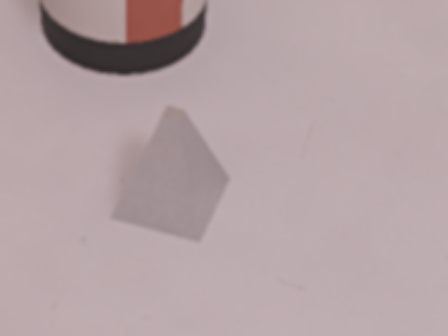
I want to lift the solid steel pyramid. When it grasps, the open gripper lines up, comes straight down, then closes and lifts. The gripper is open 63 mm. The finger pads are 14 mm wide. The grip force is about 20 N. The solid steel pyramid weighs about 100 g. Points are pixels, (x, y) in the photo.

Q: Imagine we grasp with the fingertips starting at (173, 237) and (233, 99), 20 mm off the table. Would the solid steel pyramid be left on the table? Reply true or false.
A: false
